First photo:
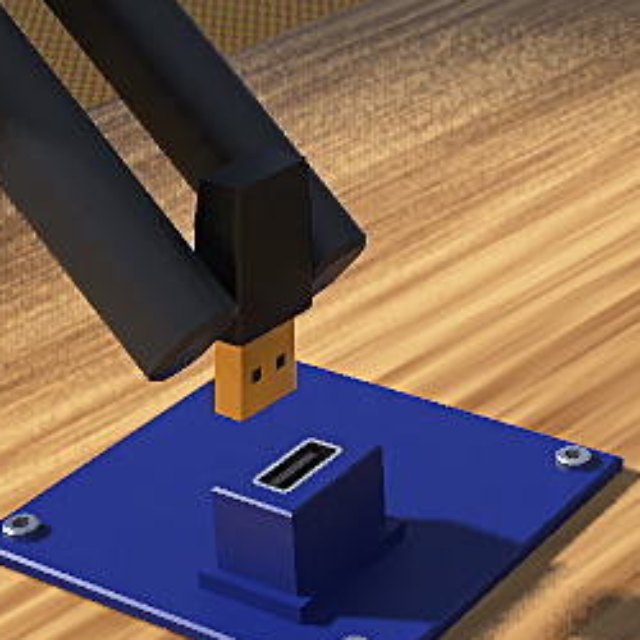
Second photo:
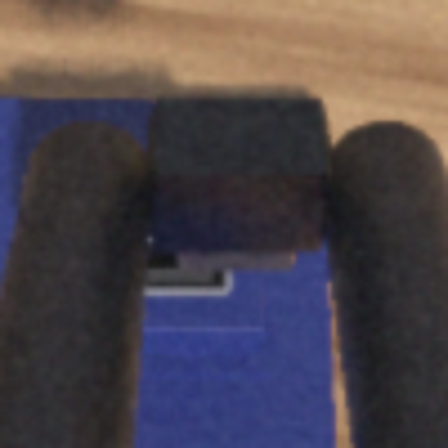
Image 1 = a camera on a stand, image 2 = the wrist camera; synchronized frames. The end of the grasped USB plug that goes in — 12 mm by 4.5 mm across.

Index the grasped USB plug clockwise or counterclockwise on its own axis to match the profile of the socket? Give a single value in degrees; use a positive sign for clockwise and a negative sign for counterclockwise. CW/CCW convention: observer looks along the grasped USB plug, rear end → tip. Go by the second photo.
-0.3

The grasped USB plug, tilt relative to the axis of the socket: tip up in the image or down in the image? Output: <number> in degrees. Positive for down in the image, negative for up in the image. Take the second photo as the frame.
1.2

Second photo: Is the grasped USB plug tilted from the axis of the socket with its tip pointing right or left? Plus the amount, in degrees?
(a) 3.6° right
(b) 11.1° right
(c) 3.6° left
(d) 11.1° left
a

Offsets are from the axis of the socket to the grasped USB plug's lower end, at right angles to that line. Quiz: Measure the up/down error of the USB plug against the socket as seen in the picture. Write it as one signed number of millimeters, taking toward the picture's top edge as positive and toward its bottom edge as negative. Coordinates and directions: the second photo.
-1.4 mm

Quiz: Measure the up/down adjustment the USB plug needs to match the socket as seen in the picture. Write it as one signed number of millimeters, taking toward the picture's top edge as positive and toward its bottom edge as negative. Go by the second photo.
+1.4 mm
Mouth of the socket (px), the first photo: (297, 465)
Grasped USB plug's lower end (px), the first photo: (255, 402)
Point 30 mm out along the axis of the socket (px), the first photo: (285, 271)
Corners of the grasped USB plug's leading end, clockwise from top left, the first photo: (214, 414), (269, 381), (296, 390), (241, 423)
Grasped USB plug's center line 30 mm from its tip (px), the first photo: (253, 195)
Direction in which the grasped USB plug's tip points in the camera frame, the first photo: [-0.02, 0.94, 0.34]
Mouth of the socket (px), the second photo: (169, 265)
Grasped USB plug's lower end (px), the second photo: (235, 248)
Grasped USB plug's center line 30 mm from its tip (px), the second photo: (239, 150)
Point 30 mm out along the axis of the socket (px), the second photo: (181, 184)
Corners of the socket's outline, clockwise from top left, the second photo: (114, 241), (225, 242), (225, 289), (113, 287)
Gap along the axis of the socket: 12.8 mm
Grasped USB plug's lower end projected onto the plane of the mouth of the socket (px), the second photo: (226, 278)
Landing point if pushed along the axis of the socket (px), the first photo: (261, 483)
